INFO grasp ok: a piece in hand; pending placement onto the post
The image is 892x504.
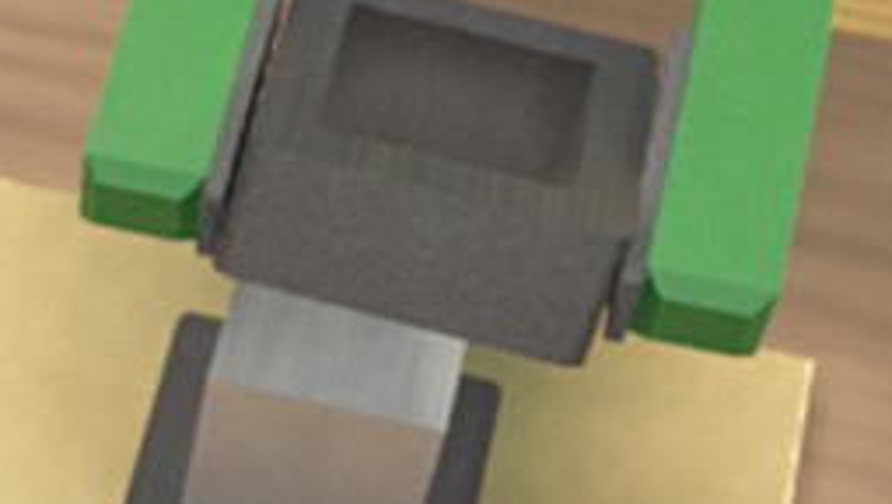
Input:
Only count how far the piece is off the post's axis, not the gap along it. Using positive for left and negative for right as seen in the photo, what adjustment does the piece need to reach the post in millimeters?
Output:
+3 mm
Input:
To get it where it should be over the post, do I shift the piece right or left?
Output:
left
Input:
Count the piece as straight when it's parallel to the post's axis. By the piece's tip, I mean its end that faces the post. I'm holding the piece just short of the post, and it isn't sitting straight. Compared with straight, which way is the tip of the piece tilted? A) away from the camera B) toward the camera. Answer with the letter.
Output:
B
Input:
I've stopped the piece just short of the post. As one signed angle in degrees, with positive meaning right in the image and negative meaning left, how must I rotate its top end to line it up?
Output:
-3°
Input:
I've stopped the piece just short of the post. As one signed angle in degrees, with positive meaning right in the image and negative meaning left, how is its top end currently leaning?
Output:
3°
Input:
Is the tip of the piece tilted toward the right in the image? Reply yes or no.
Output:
no
